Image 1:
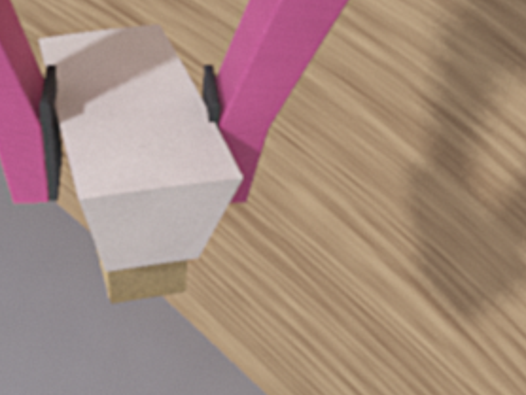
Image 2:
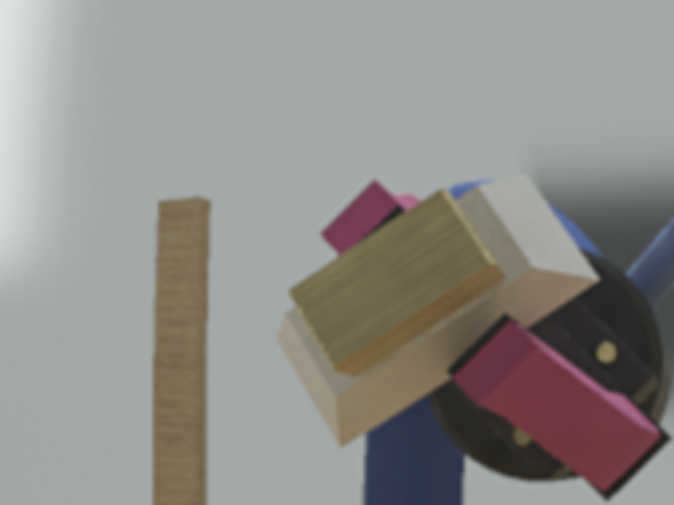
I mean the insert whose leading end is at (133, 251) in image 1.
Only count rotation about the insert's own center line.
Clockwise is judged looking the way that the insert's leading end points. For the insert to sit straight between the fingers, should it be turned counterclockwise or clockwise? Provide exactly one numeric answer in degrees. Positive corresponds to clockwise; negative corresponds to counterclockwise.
10.8
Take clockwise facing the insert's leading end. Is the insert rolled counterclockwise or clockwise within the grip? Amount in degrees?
10.8 deg clockwise
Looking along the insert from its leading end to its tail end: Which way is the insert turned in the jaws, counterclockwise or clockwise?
clockwise
